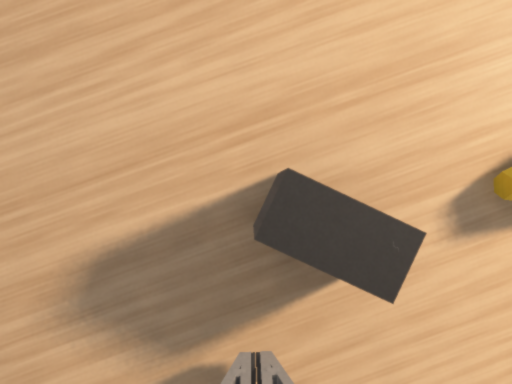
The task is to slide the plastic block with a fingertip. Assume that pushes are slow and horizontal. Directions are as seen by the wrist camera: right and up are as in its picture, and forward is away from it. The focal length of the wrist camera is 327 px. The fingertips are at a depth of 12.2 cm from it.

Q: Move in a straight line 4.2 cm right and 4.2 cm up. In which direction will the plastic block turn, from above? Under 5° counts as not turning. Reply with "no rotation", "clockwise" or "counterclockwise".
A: counterclockwise
